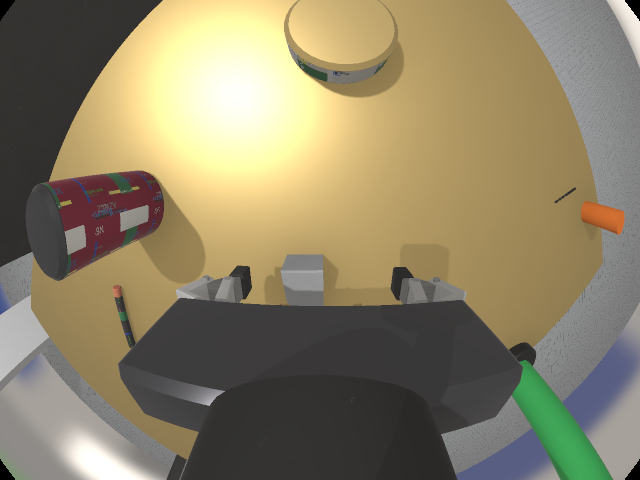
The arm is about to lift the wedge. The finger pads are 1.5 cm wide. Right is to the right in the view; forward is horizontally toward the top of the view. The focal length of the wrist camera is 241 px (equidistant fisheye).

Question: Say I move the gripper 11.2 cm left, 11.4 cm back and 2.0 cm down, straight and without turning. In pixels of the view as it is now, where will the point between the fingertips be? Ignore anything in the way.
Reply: (215, 363)

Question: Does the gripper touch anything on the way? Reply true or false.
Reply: false
